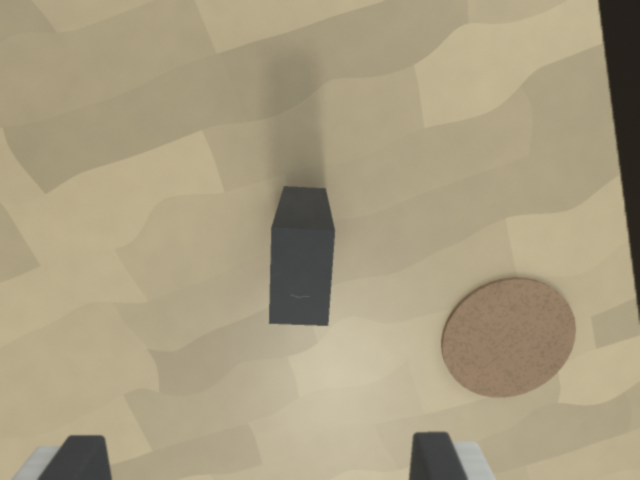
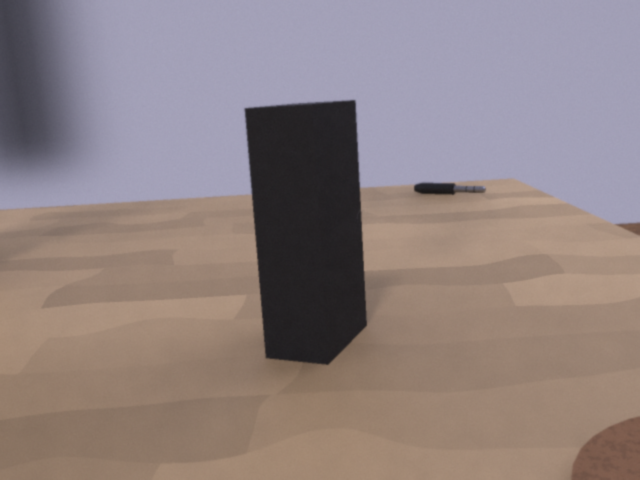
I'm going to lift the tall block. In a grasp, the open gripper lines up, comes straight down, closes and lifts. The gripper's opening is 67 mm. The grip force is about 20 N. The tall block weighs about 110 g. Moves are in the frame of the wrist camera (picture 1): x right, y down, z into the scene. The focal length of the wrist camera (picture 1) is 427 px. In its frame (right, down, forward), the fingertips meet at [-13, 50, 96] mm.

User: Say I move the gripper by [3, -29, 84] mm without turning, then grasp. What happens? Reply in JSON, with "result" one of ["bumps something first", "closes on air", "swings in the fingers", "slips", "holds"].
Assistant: {"result": "closes on air"}
